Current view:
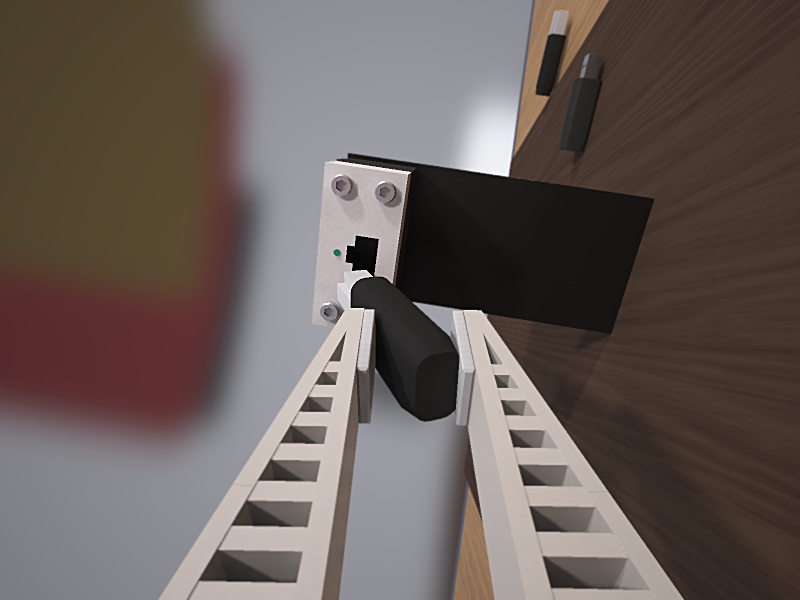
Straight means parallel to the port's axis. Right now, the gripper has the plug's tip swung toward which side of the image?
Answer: Left

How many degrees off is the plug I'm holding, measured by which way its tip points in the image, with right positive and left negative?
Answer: -26°

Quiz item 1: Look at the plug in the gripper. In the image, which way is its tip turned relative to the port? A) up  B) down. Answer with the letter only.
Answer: A

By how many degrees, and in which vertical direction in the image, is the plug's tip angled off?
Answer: 3° up

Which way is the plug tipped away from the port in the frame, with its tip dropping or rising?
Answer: rising

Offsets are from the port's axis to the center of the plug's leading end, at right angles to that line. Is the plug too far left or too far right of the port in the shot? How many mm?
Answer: Left, 3 mm

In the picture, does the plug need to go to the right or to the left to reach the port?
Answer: It needs to go to the right.

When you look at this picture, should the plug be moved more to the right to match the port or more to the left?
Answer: right

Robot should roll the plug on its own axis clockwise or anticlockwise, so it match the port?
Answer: clockwise

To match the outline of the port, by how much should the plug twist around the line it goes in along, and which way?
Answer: Clockwise, 7°.

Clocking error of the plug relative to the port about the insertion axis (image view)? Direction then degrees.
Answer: CCW 7 deg

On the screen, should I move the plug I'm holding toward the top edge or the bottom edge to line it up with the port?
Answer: top

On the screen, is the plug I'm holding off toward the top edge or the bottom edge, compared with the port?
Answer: bottom

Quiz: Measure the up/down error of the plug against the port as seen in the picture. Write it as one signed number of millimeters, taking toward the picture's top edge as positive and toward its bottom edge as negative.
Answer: -9 mm
